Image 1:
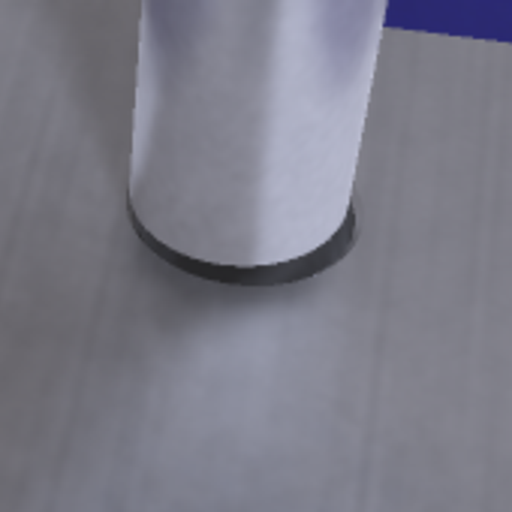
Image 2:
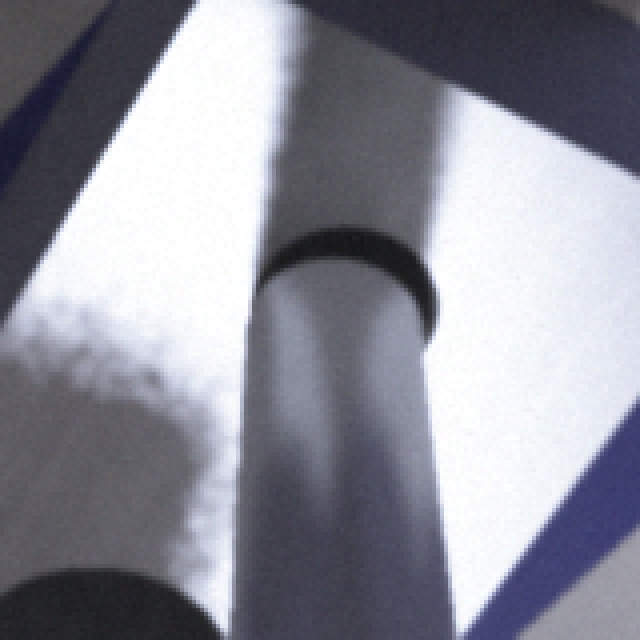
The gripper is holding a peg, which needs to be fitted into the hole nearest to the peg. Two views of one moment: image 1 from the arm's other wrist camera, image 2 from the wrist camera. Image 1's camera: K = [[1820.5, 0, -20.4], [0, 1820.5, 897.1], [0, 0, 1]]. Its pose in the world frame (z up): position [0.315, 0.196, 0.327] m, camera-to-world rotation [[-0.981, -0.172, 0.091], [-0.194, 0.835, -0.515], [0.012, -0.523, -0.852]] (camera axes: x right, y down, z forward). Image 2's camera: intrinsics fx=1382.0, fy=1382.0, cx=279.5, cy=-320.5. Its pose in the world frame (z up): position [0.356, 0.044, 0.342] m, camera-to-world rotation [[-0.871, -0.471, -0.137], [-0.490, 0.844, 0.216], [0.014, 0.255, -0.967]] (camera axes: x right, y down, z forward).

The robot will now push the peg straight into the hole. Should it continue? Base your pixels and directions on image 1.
Not yet. Move the peg 1.0 mm away from the viewer. Then guide it straight in.
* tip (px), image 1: (238, 191)
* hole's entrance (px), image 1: (244, 205)
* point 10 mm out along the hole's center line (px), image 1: (269, 52)
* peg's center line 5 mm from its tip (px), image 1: (248, 116)
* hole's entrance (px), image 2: (344, 310)
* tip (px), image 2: (333, 335)
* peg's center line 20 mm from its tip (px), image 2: (341, 582)
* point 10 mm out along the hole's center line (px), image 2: (353, 415)
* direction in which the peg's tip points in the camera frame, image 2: [0.01, -0.26, 0.97]
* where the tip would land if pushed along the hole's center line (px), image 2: (332, 318)
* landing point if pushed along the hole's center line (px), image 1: (234, 216)
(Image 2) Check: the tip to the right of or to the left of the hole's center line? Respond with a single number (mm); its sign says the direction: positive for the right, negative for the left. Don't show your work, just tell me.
-1.0
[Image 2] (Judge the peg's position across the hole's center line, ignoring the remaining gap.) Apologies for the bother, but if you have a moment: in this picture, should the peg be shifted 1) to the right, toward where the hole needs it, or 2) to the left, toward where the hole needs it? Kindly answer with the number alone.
1
